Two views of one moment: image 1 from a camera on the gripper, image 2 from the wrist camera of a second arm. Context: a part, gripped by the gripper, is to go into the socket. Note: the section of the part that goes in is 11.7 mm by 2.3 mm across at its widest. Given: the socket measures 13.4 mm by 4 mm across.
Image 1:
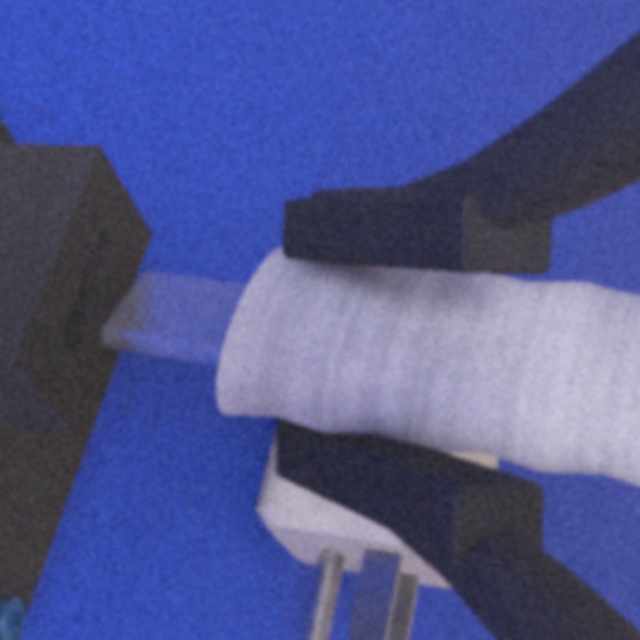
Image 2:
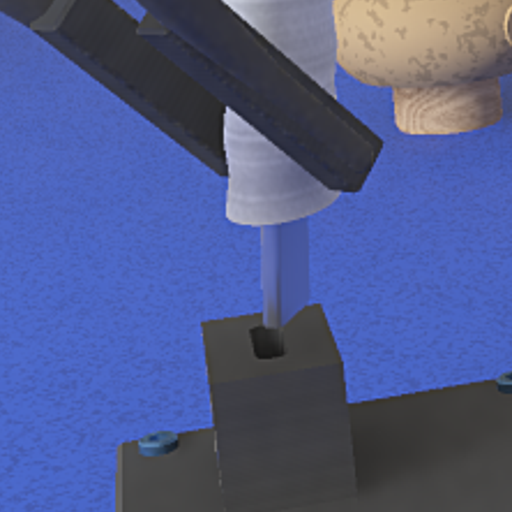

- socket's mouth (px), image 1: (89, 290)
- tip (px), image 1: (126, 307)
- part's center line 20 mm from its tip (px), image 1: (321, 336)
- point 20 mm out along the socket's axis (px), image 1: (280, 305)
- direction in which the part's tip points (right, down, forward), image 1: [-0.89, -0.11, 0.44]
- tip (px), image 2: (287, 313)
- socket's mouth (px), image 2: (268, 341)
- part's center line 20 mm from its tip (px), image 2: (283, 151)
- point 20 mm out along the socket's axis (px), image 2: (250, 179)
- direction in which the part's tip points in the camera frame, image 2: [0.00, 0.99, 0.14]
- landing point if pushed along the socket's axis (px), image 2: (289, 337)
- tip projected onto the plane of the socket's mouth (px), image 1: (99, 305)
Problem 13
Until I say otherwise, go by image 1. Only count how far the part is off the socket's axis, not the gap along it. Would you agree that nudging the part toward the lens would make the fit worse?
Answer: No
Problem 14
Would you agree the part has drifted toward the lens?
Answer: No
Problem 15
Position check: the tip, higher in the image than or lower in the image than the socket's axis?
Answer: lower
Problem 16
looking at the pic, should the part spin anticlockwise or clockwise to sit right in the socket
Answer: anticlockwise
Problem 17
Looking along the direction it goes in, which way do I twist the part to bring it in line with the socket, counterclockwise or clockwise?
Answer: Twist it 25° counterclockwise.
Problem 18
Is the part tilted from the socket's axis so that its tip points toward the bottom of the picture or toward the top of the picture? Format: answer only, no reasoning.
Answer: up
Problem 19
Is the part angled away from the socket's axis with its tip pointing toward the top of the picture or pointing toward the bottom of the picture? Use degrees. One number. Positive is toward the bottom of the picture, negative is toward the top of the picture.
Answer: -3
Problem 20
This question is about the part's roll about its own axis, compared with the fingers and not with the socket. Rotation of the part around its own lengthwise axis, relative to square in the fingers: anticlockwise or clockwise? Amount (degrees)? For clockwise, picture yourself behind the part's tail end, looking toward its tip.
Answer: 31 degrees anticlockwise
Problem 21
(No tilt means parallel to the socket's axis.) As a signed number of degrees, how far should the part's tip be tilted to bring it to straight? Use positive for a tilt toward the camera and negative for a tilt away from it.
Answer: -3°
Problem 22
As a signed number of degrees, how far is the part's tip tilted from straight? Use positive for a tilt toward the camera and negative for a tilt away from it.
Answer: +3°
